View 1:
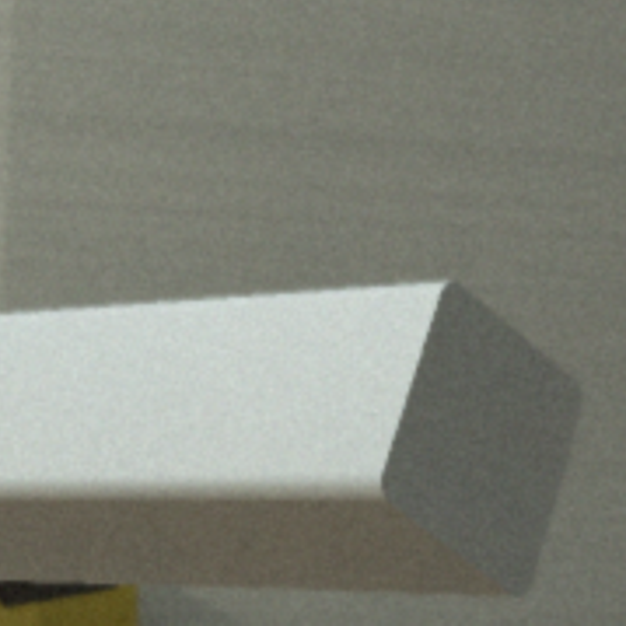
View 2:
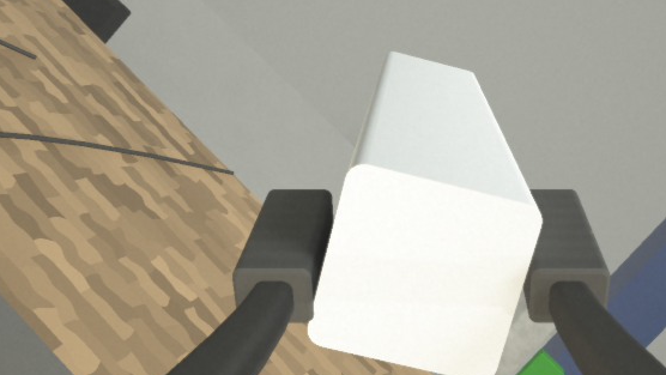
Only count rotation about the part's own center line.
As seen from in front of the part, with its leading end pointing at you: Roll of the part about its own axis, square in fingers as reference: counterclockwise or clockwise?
Counterclockwise
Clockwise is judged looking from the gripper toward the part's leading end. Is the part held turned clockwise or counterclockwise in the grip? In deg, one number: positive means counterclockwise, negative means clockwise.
-15
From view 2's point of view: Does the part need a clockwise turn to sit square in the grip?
No
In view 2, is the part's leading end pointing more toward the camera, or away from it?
Away
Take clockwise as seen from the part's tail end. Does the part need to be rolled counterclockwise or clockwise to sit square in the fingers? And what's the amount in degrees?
15° counterclockwise
